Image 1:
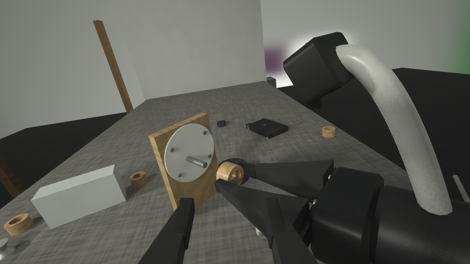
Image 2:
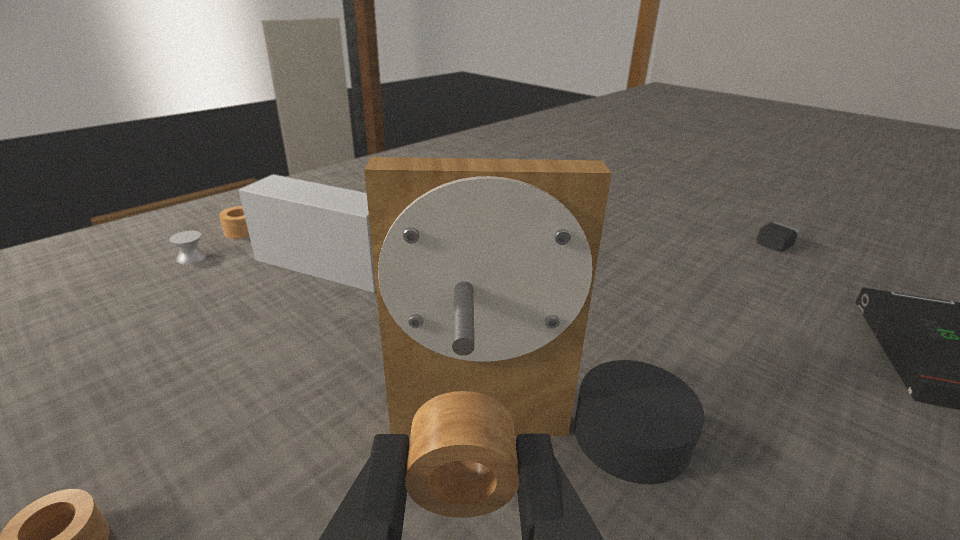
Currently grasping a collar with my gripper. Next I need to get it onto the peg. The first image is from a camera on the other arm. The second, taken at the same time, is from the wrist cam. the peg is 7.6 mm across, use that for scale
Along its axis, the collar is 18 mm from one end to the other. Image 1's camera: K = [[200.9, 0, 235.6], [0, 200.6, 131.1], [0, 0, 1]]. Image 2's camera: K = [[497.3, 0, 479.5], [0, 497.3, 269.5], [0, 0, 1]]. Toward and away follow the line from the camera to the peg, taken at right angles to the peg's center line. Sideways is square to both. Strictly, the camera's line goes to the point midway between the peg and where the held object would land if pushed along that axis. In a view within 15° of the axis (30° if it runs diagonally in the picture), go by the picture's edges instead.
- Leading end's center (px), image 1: [224, 173]
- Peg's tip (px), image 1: [205, 165]
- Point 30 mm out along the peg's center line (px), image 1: [222, 171]
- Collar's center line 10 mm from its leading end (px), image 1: [230, 175]
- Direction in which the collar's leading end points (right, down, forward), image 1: [-0.76, -0.15, 0.63]
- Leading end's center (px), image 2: [462, 427]
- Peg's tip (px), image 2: [463, 346]
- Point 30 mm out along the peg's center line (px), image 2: [462, 414]
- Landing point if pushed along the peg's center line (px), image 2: [463, 348]
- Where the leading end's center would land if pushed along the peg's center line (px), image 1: [205, 165]
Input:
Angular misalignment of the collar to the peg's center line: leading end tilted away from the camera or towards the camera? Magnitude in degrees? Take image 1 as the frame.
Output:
0.0 degrees
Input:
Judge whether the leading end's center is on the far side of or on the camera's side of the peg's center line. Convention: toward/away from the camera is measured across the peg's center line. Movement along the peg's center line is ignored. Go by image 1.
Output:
Far side
